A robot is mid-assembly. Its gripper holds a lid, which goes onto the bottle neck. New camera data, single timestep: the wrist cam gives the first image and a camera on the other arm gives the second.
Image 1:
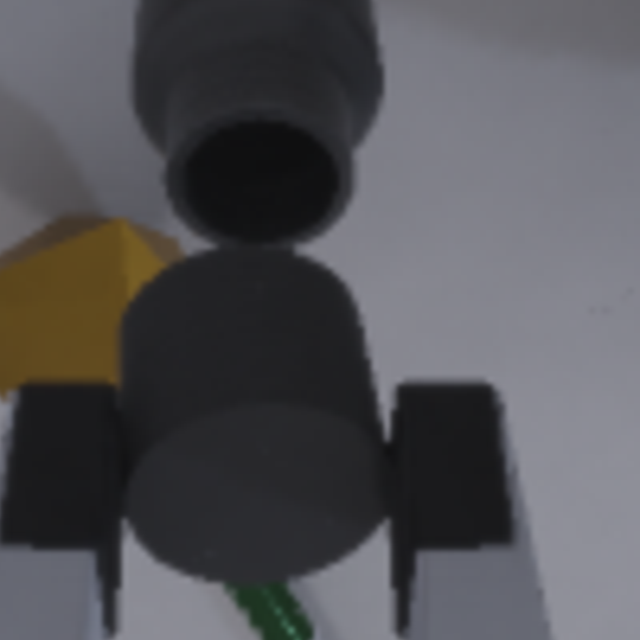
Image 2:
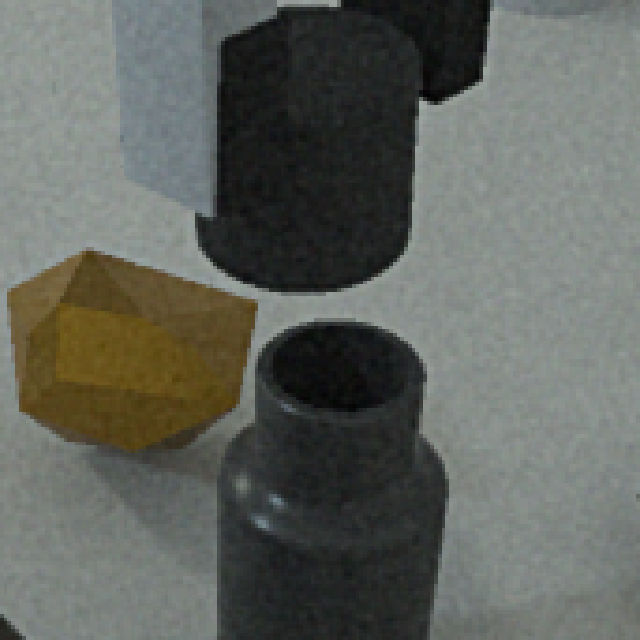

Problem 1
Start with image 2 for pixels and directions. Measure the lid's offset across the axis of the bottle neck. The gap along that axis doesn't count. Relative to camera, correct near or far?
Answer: Near

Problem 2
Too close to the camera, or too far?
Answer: Too far.

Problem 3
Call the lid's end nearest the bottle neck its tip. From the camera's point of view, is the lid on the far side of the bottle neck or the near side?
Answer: The far side

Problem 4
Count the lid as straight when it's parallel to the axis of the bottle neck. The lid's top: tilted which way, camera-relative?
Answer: Toward the camera.

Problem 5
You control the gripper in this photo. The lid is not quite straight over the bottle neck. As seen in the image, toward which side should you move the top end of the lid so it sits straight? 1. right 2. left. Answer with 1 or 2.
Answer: 1

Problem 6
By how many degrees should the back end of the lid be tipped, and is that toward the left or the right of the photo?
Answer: 2°, toward the right.

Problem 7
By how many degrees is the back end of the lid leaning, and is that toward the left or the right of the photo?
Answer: 2°, toward the left.

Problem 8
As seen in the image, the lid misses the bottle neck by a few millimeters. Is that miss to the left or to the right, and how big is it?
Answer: To the left, 5.4 mm

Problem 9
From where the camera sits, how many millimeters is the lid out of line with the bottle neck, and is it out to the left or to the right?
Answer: 5.4 mm, to the left

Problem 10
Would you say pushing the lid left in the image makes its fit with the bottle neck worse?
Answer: Yes
